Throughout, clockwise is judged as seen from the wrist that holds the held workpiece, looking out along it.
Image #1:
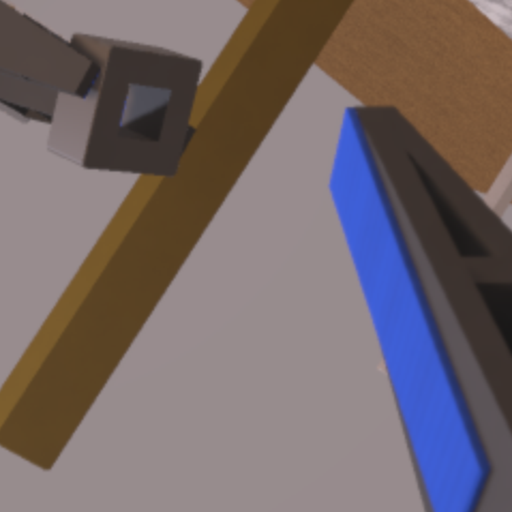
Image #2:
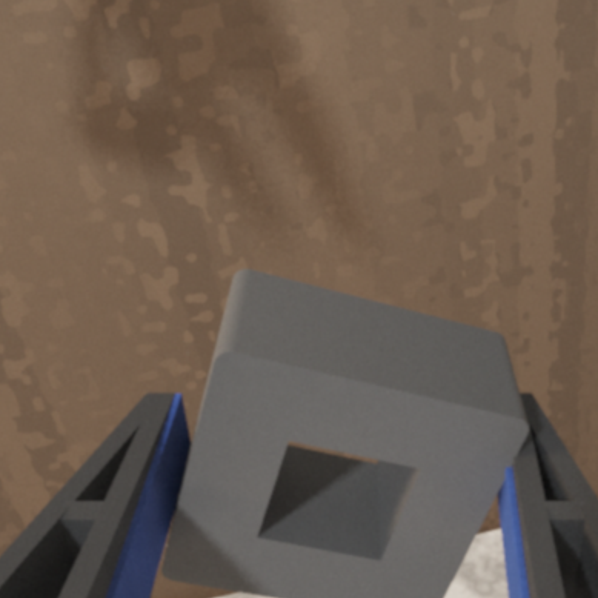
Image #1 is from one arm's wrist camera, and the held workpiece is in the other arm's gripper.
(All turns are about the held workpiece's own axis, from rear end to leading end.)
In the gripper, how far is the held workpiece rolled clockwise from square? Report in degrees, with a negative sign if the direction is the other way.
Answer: +18.4
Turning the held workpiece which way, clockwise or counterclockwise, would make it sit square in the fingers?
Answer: counterclockwise
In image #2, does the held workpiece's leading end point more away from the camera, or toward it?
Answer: away
